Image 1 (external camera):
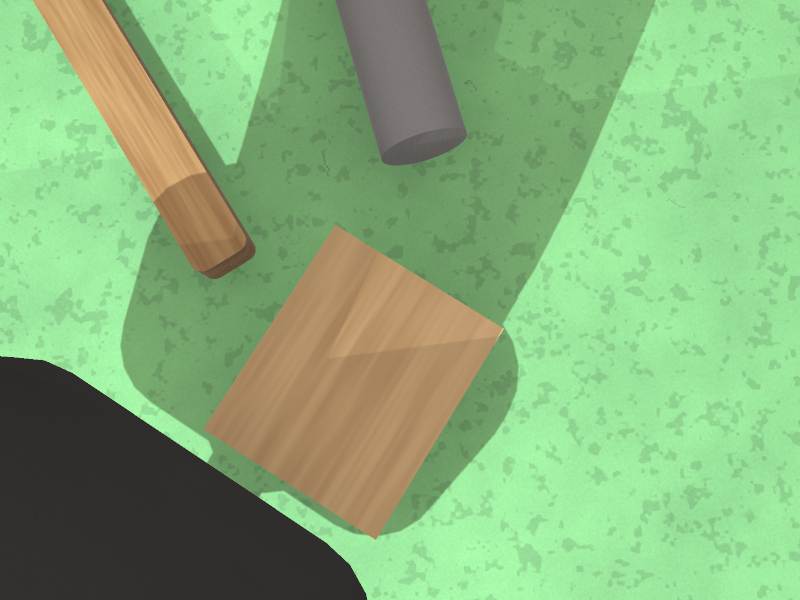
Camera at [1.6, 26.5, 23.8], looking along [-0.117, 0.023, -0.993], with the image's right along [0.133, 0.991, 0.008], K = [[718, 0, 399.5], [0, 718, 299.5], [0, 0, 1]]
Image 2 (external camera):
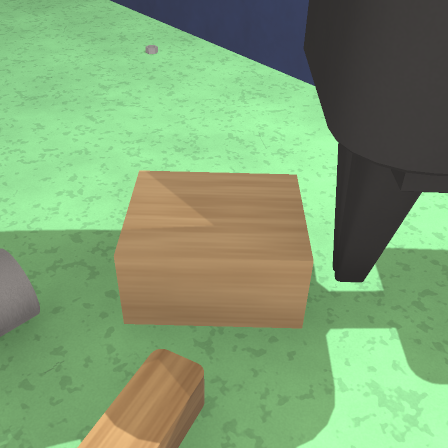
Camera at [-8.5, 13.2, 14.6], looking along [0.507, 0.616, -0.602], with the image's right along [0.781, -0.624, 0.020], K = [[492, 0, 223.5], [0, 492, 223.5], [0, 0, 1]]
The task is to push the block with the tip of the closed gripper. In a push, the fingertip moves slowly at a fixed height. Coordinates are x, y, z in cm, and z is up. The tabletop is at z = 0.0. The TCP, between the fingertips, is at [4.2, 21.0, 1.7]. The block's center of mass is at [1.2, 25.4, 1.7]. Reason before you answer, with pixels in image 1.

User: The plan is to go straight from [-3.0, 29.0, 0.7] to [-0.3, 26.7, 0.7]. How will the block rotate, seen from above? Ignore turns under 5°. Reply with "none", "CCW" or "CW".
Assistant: Center of mass: [358, 379]
Path: [450, 238] to [392, 328]
The line of the push goes through the center of mass.
That leaves almost no lever to turn it.
Answer: none
